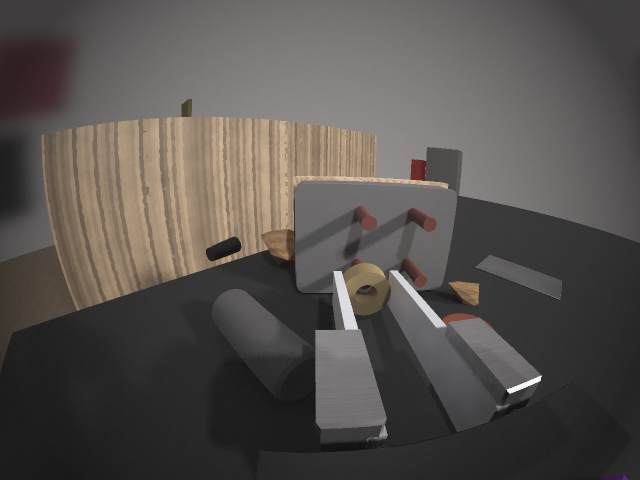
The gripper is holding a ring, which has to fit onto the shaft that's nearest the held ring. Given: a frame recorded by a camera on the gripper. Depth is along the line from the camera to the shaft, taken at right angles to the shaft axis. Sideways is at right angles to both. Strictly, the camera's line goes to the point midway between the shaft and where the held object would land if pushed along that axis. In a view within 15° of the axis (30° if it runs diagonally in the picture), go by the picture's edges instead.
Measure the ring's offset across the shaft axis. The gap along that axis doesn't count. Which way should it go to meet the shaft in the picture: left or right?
Right
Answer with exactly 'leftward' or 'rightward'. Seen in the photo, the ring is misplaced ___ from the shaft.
leftward
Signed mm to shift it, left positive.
-1.3 mm
